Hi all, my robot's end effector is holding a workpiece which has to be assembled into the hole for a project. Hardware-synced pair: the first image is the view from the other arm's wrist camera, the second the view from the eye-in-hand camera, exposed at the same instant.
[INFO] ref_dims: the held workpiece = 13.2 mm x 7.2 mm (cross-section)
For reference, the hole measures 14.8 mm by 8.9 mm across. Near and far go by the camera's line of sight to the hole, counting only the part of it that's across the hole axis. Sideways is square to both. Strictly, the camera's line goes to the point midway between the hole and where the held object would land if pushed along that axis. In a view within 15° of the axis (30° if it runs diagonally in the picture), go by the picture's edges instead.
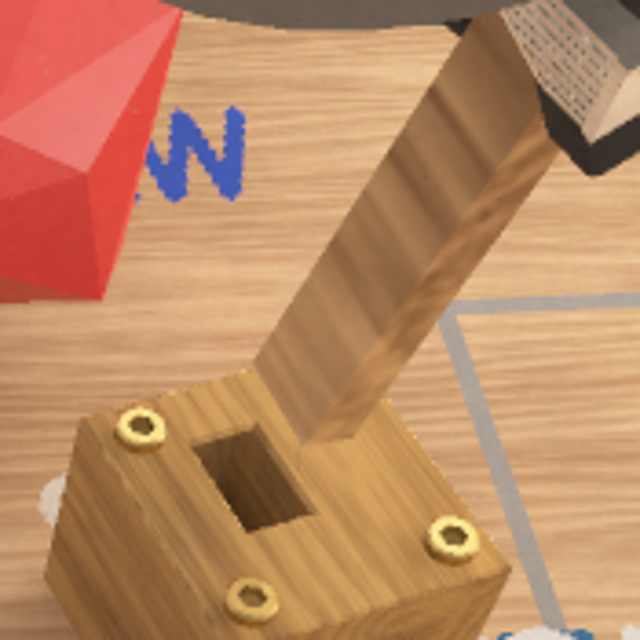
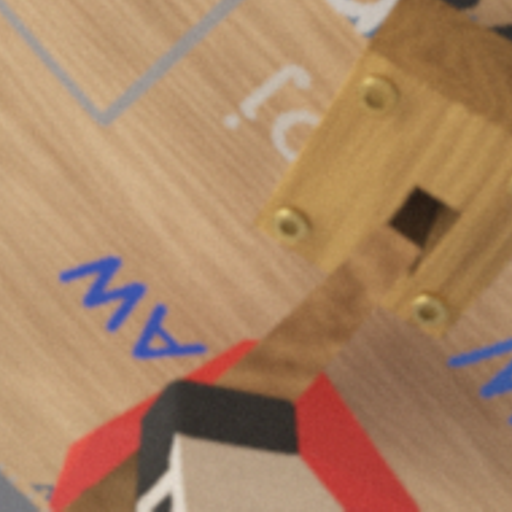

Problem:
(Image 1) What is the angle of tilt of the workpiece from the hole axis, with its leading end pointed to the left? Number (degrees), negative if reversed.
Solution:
11
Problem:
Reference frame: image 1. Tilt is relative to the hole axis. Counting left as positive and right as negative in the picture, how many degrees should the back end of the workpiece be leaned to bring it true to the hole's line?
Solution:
11°
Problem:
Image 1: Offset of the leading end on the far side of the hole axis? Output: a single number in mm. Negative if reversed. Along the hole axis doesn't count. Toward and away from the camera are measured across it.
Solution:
1.9
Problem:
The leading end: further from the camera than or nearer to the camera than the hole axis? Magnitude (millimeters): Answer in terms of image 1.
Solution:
1.9 mm further
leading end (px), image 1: (302, 399)
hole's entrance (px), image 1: (251, 476)
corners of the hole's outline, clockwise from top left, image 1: (191, 443), (254, 425), (312, 510), (248, 529)
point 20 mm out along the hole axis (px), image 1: (286, 367)
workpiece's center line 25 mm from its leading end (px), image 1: (398, 258)
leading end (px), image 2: (377, 267)
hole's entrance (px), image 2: (414, 233)
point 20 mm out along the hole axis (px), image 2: (385, 306)
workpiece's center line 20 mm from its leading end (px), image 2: (324, 326)
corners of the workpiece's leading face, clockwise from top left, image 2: (382, 221), (421, 250), (373, 311), (335, 282)
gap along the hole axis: 13.5 mm
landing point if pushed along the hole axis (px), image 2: (398, 220)
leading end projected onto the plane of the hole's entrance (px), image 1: (277, 472)
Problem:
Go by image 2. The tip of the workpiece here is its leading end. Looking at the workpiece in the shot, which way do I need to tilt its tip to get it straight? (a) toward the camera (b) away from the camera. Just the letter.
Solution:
a
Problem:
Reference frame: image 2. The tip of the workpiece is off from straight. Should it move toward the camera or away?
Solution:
toward
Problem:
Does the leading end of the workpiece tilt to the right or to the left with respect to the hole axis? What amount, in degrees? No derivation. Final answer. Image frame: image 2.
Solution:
9 degrees right
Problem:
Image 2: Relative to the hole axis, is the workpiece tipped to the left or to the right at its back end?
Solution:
left
